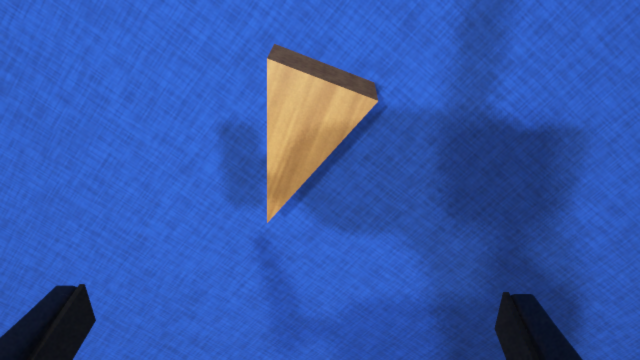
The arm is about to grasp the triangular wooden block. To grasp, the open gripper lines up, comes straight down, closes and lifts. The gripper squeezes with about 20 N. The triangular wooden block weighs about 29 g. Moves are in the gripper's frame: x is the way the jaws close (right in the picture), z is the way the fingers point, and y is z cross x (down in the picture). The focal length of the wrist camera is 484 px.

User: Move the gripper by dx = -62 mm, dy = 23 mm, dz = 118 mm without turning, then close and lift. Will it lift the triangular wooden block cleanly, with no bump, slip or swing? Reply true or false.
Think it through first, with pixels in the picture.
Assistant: Open fingertips: (85, 167) and (291, 169)
Their height above the table: 12 mm
Way in: a finger hits the triangular wooden block at (292, 194).
Answer: false
